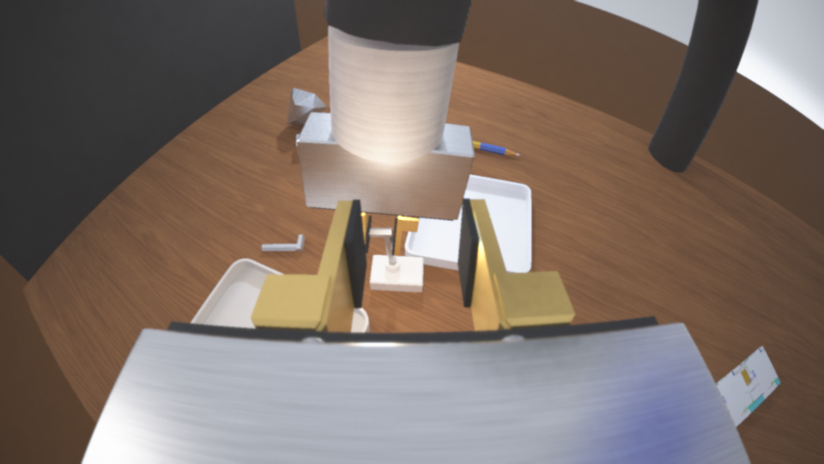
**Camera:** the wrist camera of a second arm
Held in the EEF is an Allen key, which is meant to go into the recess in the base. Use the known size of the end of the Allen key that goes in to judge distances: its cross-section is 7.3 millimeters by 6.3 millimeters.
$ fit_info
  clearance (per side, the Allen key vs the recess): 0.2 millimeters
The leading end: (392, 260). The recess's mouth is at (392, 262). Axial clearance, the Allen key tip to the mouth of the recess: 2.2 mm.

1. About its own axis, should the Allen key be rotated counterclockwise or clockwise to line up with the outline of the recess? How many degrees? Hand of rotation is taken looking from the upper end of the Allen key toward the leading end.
Unclear from this view: probably between 28° clockwise and 5° counterclockwise. I'd look again from closer, or from another side.

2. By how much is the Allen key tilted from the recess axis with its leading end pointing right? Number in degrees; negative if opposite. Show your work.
Leading end at (392, 260)
30 mm back along its center line: (388, 239)
If it were straight, that would be at (391, 239)
The difference has a component of 3.3 px left
At about 1.26 px/mm, that's 3.3 / 1.26 = 2.6 mm
Its upper end leans asin(2.6 / 30) = 5° that way, so its leading end points right
Answer: +5

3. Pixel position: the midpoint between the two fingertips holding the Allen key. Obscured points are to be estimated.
(381, 243)

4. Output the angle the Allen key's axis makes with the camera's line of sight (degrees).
35

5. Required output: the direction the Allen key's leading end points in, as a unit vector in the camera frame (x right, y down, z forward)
[0.06, 0.62, 0.78]

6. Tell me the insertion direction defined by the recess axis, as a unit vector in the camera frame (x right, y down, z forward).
[-0.02, 0.62, 0.79]

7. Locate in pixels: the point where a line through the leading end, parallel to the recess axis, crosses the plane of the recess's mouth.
(392, 261)

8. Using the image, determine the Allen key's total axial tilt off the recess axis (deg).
5
